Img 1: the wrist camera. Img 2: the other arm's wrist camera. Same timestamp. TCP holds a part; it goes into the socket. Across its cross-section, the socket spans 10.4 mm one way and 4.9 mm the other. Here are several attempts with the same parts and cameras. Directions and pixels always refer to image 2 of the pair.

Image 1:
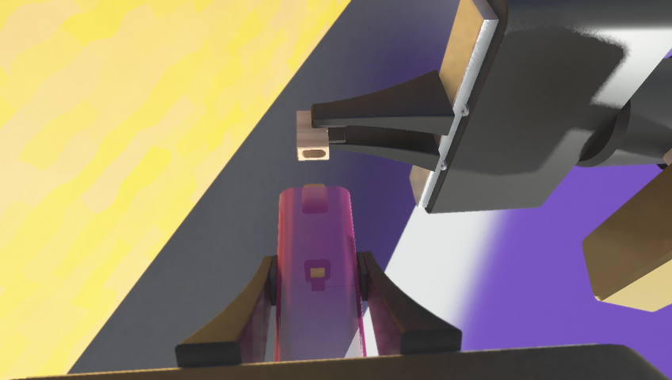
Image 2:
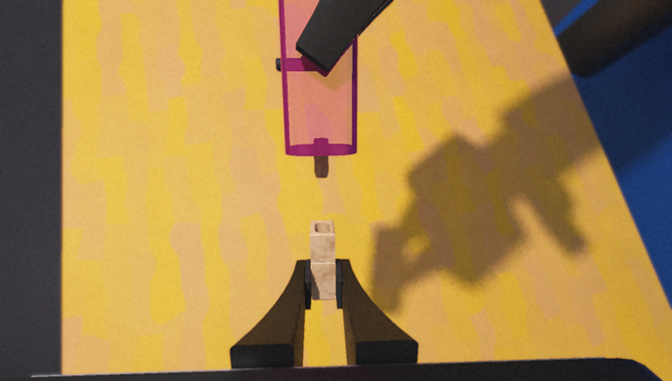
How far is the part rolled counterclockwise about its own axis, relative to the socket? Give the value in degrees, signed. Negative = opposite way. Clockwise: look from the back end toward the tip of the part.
0.0
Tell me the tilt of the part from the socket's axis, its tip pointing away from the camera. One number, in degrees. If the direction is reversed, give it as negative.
0.0

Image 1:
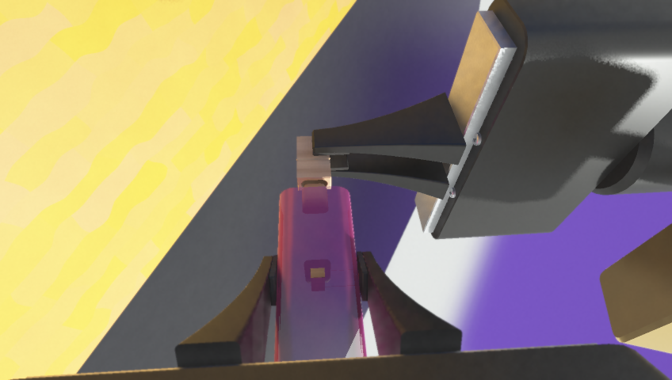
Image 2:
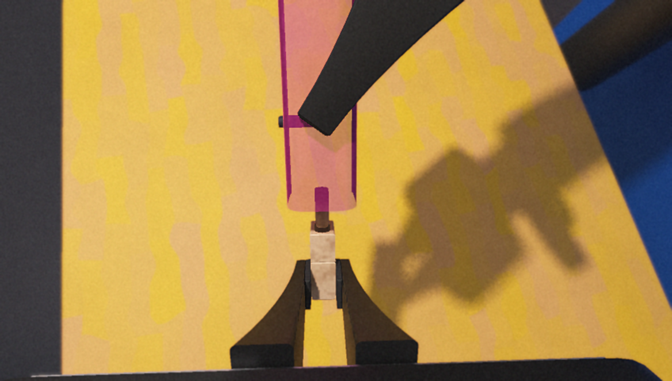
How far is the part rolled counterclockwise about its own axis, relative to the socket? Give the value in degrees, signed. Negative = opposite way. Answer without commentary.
0.0
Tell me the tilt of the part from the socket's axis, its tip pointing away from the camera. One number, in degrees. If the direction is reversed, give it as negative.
0.0

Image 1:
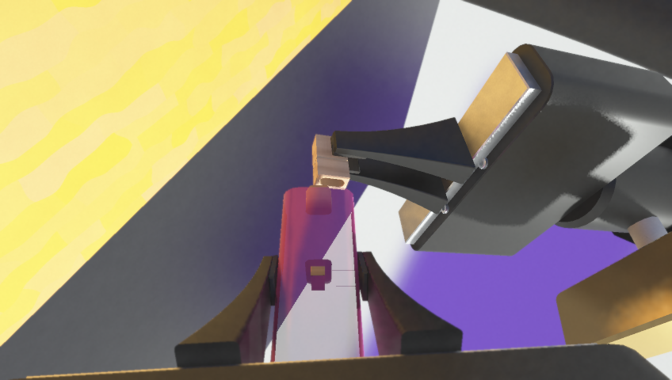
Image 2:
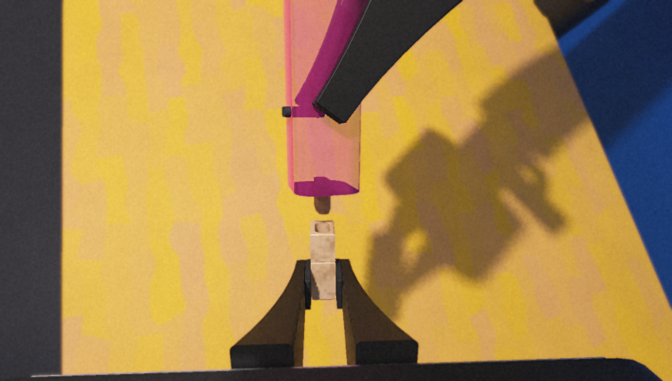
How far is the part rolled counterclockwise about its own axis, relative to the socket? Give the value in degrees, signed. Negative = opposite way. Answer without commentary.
13.3
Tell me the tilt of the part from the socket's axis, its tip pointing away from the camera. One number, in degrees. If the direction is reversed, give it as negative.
-2.7

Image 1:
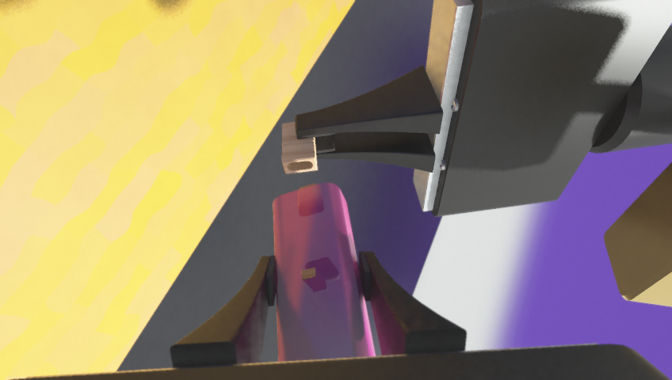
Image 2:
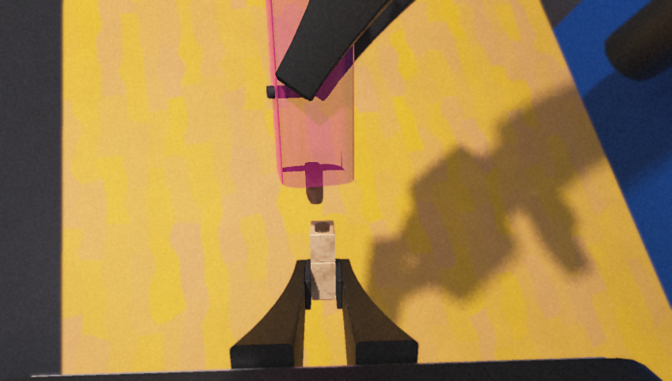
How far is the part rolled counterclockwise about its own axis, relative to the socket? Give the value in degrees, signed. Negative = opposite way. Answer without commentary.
11.6
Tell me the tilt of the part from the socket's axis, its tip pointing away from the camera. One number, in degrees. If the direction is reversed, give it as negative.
2.8

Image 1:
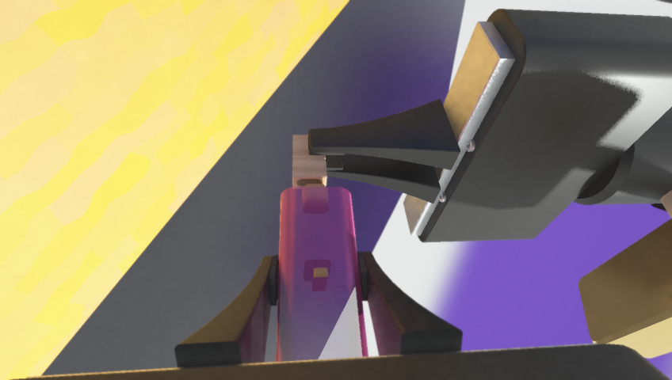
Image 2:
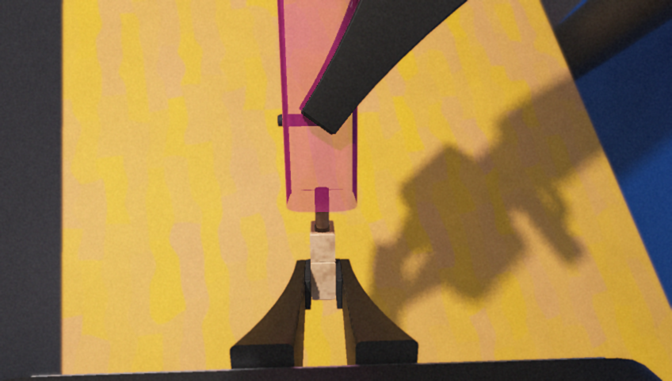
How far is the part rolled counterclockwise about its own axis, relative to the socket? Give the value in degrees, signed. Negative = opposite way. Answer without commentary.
-0.3
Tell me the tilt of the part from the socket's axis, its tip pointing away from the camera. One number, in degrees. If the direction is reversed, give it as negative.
-0.2

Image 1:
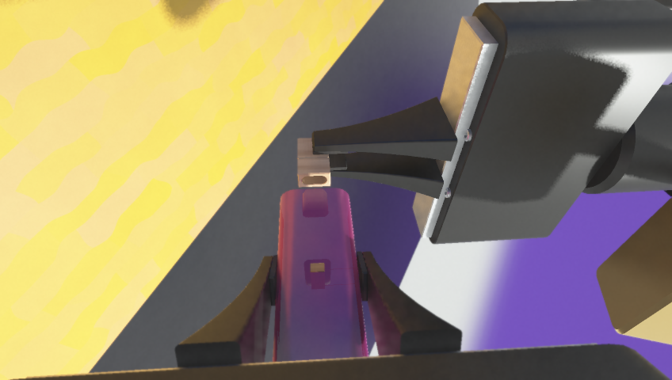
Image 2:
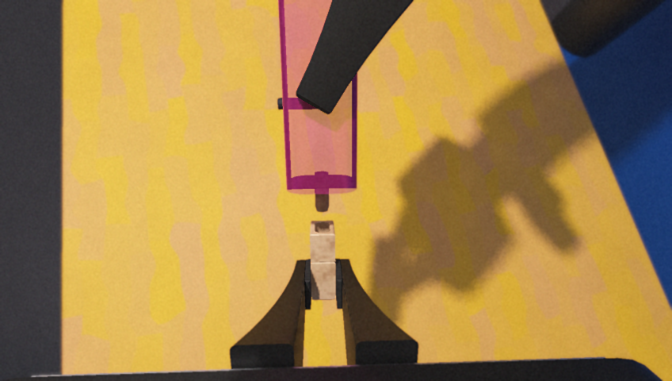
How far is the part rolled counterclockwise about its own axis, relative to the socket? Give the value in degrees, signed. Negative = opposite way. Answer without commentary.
0.0
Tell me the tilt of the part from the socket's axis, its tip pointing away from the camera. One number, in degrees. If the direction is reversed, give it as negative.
0.0
